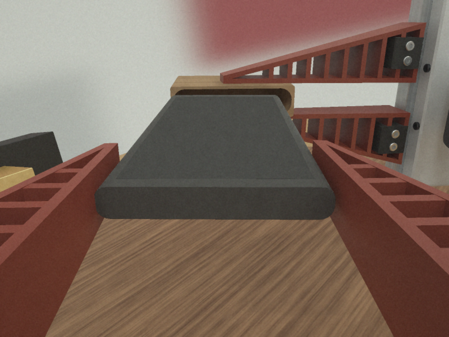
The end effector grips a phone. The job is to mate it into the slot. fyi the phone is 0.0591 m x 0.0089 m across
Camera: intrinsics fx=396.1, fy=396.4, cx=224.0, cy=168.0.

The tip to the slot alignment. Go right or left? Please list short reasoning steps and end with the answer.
Tip at [224, 103], slot at [232, 101]
Gap along the axis ≈ 3.8 mm
Pushed straight in, it lands at [224, 101]
Its miss has a component of 8.2 px left
Scale that way ≈ 1.83 px/mm
Offset = 8.2 / 1.83 = 4.5 mm
Answer: Right

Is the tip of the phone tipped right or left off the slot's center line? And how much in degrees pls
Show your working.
Tip at [224, 103]
50 mm back along its center line: [222, 127]
If it were straight, that would be at [227, 126]
The difference has a component of 5.6 px left
At about 2.39 px/mm, that's 5.6 / 2.39 = 2.3 mm
Its back end leans asin(2.3 / 50) = 3° that way, so its tip points right
Answer: 3 degrees right

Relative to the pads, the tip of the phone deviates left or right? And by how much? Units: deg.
3 degrees right
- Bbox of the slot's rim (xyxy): [173, 88, 292, 115]
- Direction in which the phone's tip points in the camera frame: [0.02, -0.35, 0.94]
